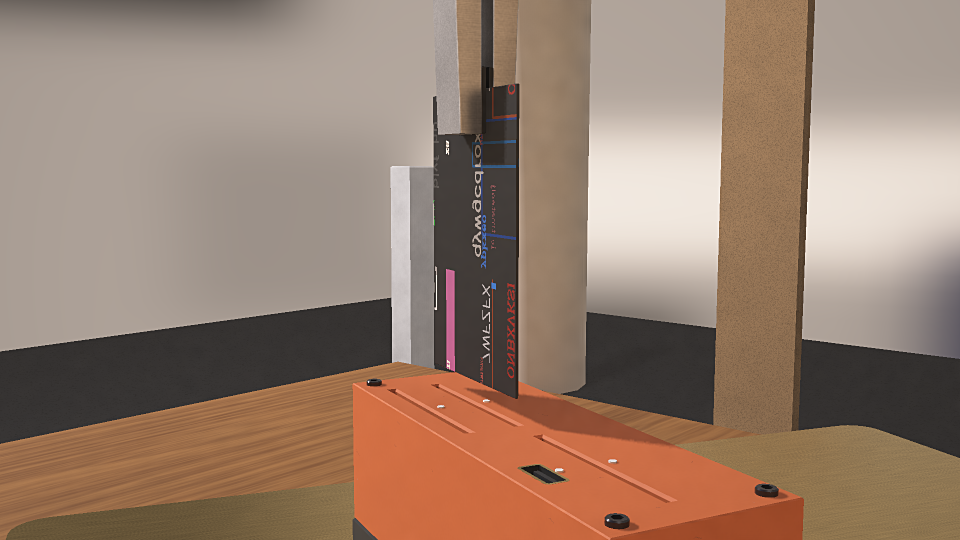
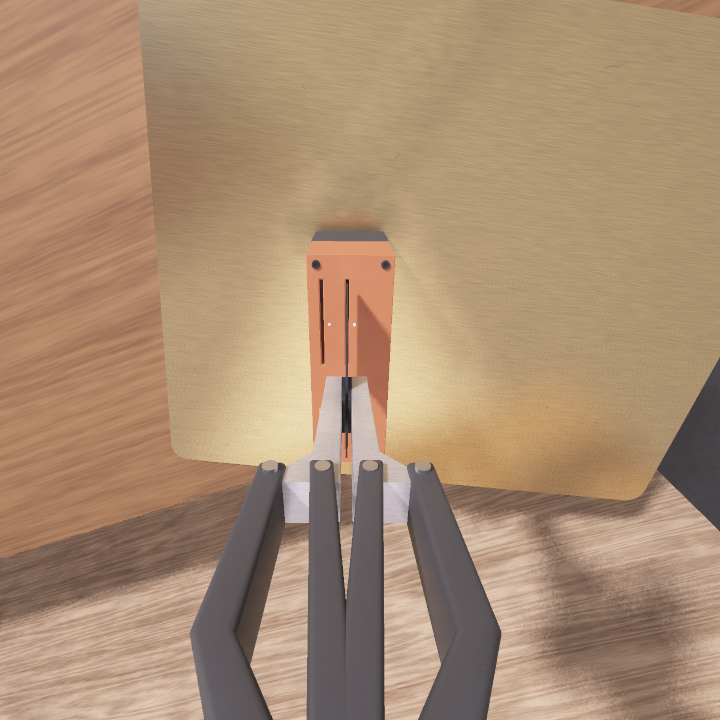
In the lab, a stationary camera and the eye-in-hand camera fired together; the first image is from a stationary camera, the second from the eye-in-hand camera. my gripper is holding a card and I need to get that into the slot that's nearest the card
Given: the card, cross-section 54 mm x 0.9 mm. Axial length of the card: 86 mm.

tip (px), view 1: [473, 379]
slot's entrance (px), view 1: [473, 403]
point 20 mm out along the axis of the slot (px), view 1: [473, 338]
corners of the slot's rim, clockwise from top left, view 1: [433, 385], [439, 384], [520, 424], [514, 425]
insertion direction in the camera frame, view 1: [0.00, 0.99, 0.11]
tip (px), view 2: [347, 328]
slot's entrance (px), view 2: [347, 324]
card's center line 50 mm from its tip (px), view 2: [346, 365]
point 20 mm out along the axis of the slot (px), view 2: [347, 336]
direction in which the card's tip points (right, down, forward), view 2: [0.00, -0.42, 0.91]
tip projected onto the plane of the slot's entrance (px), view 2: [347, 323]
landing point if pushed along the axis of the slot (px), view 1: [473, 403]

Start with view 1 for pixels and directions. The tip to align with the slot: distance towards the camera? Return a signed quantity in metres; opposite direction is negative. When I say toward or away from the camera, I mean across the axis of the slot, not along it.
0.000
